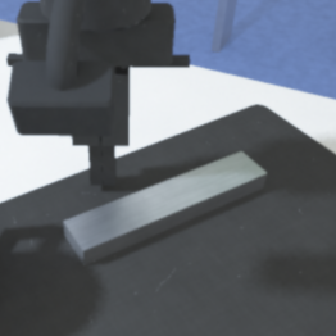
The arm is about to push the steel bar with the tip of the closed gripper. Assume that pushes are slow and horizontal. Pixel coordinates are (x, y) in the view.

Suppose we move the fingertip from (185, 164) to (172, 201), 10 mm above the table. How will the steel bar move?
It slides, and turns clockwise by about 20° (seen from above).
